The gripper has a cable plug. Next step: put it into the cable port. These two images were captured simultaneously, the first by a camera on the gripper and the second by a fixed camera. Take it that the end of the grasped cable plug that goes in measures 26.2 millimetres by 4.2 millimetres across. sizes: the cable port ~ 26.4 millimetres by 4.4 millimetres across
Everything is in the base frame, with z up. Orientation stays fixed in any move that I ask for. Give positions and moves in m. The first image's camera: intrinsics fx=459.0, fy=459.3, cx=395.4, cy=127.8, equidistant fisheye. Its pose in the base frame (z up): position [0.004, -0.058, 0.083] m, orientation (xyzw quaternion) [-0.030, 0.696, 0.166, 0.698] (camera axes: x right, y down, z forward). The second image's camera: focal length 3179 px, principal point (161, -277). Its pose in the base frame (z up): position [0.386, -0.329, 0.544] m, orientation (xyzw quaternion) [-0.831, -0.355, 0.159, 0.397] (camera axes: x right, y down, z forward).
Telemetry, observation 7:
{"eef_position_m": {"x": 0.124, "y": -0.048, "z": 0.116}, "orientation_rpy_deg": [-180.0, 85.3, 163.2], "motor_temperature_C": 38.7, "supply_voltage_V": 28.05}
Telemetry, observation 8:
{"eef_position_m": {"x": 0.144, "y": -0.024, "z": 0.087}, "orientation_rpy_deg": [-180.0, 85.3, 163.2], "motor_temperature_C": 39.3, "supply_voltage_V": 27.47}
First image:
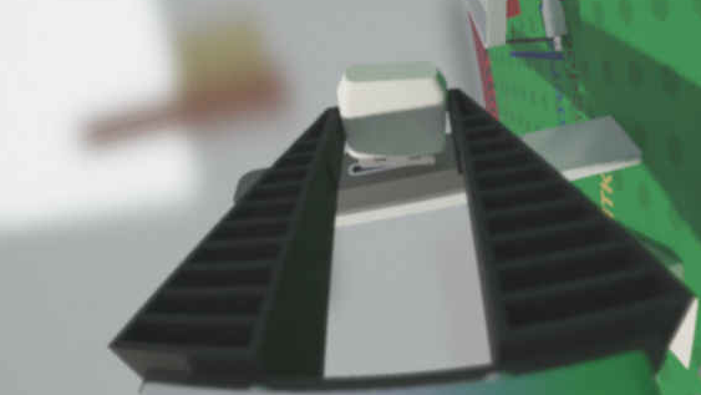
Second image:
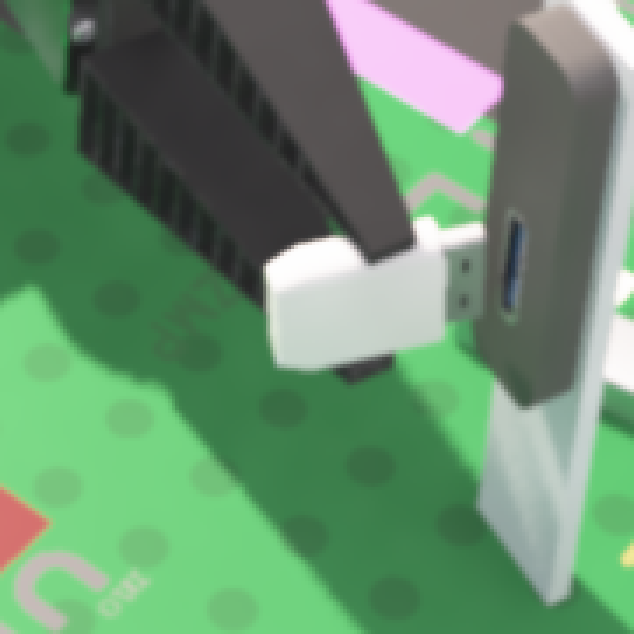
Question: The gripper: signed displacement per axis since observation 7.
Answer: {"x": 0.020, "y": 0.024, "z": -0.029}

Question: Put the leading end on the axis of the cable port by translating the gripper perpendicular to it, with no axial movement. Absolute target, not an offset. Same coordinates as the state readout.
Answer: {"x": 0.148, "y": -0.025, "z": 0.091}

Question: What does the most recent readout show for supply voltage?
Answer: 27.47 V
